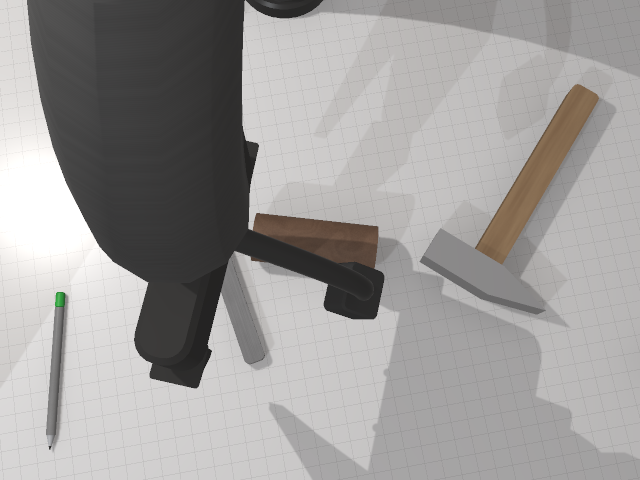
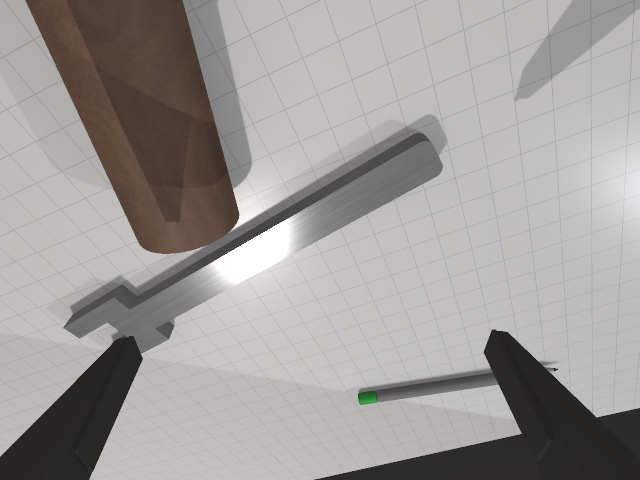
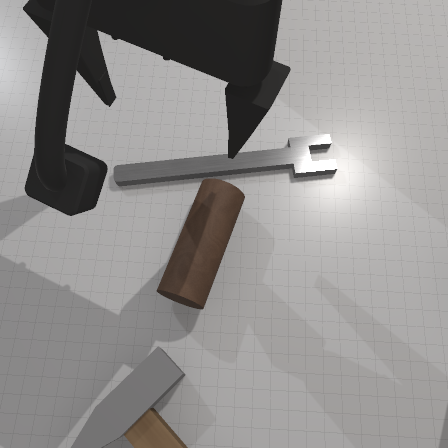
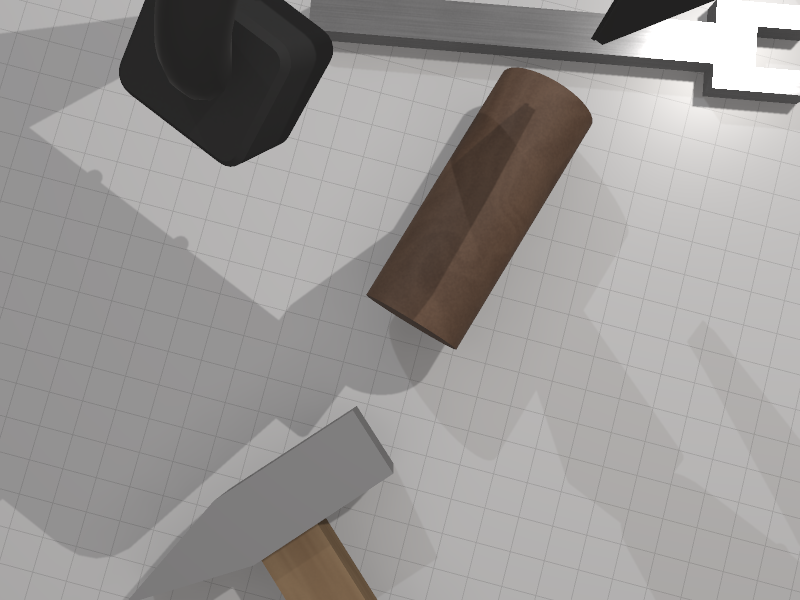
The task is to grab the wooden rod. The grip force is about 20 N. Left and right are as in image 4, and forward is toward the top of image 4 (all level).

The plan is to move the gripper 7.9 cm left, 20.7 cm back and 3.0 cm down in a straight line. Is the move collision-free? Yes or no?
Yes
